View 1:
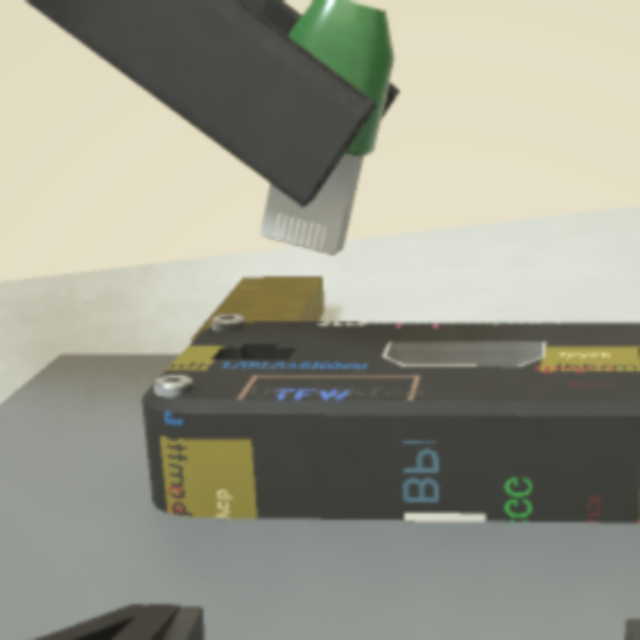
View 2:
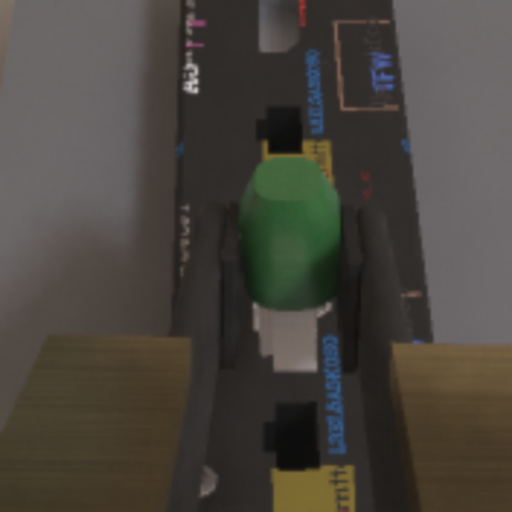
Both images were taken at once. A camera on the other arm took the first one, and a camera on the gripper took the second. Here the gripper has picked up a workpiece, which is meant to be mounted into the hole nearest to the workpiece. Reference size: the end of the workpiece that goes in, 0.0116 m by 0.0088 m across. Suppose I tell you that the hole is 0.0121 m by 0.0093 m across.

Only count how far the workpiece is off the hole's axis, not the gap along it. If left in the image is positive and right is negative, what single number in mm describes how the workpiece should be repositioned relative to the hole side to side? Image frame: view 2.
-1 mm
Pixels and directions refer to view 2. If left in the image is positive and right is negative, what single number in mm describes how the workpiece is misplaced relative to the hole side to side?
+1 mm
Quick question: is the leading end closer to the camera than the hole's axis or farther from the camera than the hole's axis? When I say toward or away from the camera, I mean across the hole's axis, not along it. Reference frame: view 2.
Farther
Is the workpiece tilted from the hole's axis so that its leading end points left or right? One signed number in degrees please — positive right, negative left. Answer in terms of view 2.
4
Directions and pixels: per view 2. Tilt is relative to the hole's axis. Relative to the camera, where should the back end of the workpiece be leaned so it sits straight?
Toward the camera
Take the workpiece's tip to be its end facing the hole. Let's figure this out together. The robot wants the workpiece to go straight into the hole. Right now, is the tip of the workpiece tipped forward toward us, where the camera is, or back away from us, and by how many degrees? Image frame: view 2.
Forward toward us, 14 degrees.
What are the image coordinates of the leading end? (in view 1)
(301, 243)
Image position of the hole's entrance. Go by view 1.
(253, 353)
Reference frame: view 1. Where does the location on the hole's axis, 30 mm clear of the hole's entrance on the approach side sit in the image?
(239, 154)
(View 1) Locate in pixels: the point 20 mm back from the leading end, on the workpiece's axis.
(330, 108)
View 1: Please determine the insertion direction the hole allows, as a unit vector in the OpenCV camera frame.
[0.02, 0.92, 0.39]
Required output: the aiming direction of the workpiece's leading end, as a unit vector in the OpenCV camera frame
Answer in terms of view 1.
[-0.24, 0.90, 0.35]
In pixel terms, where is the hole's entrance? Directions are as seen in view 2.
(297, 436)
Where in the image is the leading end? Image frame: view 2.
(296, 344)
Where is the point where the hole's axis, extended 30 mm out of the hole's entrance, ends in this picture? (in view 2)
(302, 355)
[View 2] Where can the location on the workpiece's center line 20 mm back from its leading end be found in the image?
(291, 254)
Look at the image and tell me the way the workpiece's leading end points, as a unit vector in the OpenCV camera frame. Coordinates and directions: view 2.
[0.02, 0.76, 0.64]
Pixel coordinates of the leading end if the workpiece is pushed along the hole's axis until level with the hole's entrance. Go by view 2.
(293, 389)
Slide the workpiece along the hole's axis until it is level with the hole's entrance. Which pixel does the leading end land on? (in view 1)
(308, 353)
